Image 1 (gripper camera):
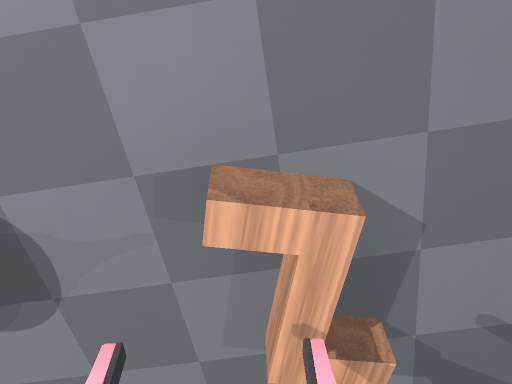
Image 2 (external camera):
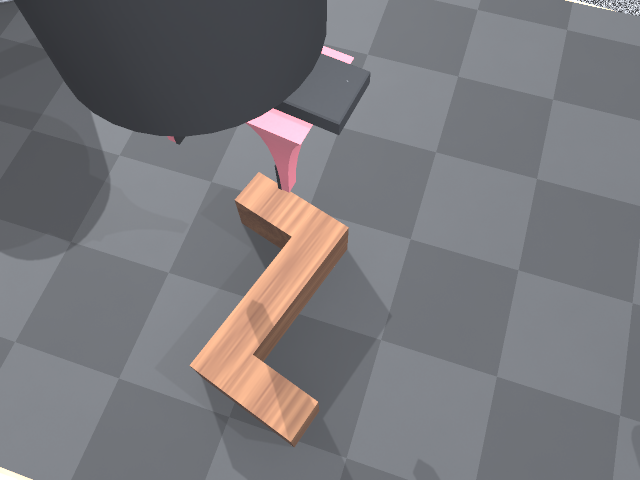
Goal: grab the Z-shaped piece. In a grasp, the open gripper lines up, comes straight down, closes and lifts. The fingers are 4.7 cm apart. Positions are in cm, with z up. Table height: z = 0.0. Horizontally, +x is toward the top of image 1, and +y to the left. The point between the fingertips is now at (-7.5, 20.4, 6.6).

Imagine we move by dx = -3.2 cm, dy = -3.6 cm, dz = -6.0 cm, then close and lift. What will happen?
It's held firmly, and lifts cleanly.
